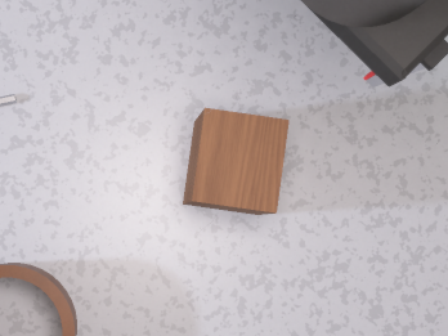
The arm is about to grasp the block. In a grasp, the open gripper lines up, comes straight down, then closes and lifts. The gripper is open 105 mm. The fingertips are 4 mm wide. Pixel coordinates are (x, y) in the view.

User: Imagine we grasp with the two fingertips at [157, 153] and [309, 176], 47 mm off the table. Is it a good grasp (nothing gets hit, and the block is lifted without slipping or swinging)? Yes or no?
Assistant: Yes
